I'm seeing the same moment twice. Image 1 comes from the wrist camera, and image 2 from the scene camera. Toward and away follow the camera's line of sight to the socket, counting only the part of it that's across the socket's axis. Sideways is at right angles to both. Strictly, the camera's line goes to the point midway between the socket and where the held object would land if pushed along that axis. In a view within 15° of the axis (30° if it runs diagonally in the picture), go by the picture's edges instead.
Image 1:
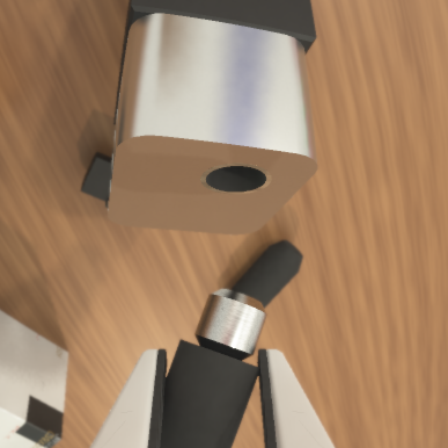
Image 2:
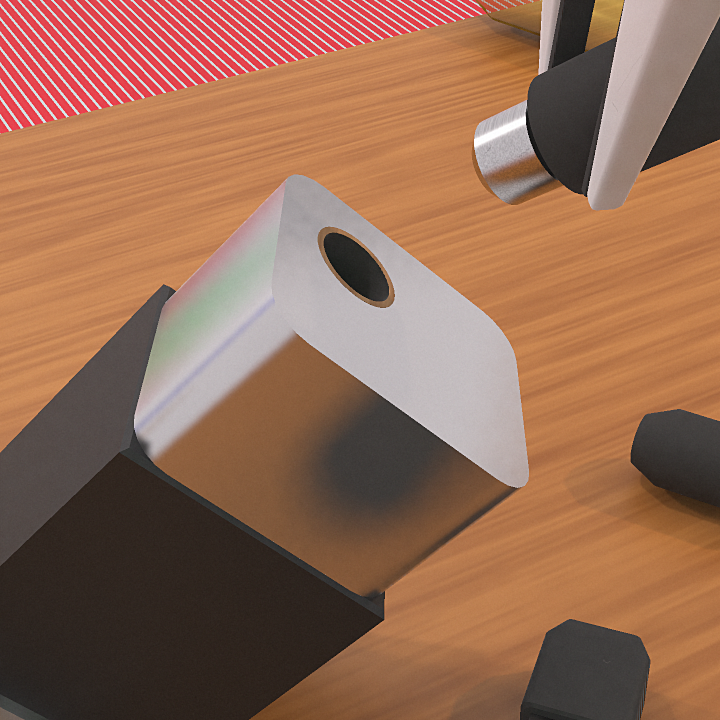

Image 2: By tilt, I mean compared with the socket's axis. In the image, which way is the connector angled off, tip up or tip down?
Tip up
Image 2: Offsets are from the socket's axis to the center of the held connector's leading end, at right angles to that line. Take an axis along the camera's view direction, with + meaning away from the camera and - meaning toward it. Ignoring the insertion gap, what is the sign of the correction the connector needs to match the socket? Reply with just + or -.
-
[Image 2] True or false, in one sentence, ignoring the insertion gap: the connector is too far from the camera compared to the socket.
True, it is too far from the camera.
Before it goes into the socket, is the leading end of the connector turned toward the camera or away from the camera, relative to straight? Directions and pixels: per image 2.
away
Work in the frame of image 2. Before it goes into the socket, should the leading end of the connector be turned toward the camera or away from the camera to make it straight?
toward
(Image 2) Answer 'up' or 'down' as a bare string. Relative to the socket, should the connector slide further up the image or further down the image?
up
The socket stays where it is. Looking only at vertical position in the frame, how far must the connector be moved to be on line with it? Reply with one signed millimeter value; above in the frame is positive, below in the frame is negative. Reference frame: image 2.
+3.0 mm
